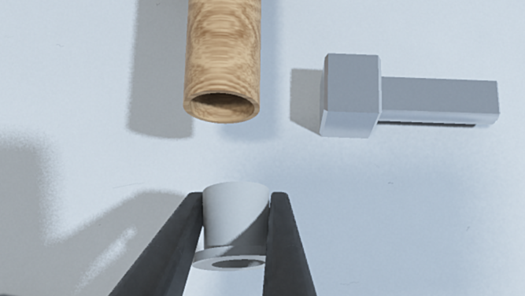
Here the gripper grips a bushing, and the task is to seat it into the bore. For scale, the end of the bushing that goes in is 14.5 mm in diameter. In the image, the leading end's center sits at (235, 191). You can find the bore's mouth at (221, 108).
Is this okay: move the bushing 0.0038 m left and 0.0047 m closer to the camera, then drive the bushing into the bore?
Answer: Not yet. That move goes the wrong way. Swing the bushing's rear end 3.2° left, pivoting on its leading end. Move the bushing 0.0038 m left and 0.0047 m farther from the camera. Then slide it straight in.
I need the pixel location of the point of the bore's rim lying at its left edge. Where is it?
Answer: (188, 106)
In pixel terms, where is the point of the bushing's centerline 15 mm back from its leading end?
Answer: (238, 258)
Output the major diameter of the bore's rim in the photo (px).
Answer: 66 px
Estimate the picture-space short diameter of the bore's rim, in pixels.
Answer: 29 px
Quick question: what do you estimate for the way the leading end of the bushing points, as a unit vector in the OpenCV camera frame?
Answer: [-0.06, -0.96, 0.26]
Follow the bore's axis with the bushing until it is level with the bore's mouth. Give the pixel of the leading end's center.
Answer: (238, 99)
